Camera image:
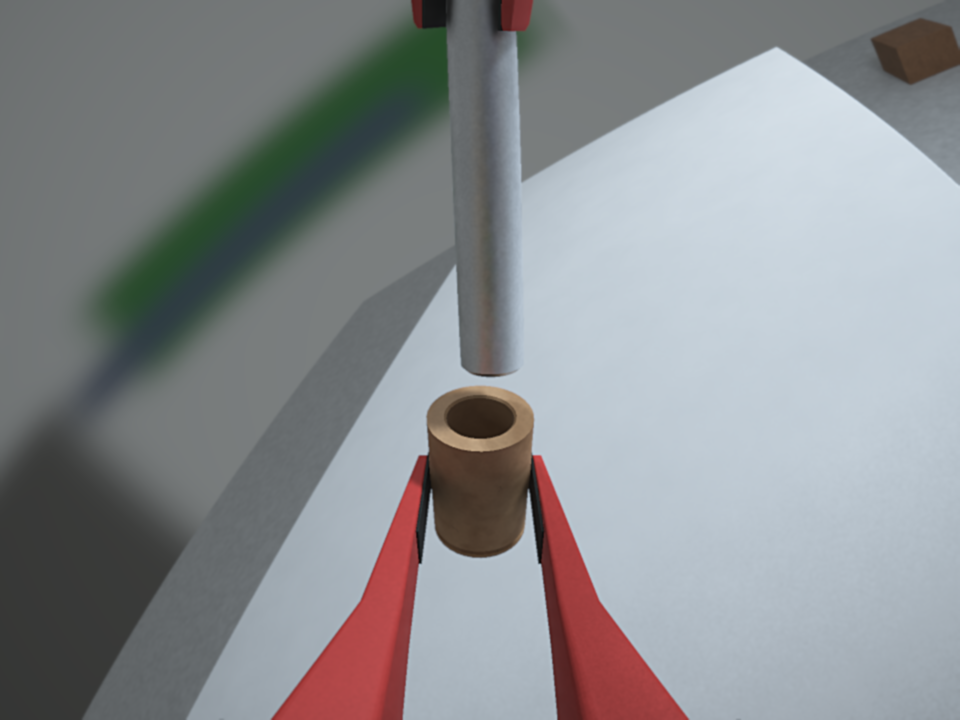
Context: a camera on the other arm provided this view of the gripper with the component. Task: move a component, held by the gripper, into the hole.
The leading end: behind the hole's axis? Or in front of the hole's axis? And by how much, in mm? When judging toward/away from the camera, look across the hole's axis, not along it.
behind, 4.8 mm

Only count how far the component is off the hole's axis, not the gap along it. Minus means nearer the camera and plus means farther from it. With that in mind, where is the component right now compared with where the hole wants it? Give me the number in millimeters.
+4.8 mm

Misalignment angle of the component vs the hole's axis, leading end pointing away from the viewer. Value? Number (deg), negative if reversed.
-12

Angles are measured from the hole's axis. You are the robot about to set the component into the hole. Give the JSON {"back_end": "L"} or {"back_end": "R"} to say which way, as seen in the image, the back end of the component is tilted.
{"back_end": "L"}

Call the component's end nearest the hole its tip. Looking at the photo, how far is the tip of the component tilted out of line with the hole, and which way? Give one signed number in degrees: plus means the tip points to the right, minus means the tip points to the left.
2°

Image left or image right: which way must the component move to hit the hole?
Image left

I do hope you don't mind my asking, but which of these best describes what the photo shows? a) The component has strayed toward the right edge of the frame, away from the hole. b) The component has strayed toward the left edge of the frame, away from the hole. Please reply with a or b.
a
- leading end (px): (492, 367)
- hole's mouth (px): (480, 415)
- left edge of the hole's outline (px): (446, 415)
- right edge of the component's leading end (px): (518, 367)
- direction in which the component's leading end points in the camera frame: [0.03, 0.94, 0.33]
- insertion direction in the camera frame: [0.00, 0.85, 0.52]
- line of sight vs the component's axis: 70°
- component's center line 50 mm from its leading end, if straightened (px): (496, 132)
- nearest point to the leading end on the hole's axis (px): (480, 379)
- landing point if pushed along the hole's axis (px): (491, 403)
